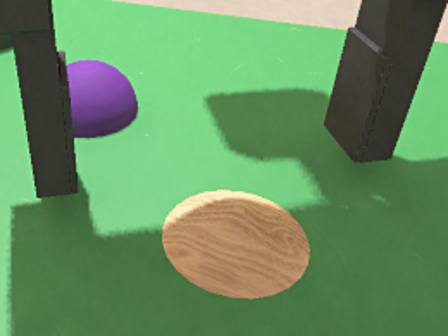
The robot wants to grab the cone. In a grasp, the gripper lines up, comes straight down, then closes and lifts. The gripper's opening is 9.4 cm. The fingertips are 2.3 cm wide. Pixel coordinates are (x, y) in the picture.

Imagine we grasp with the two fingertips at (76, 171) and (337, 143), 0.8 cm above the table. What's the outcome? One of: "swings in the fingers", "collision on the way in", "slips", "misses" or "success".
misses
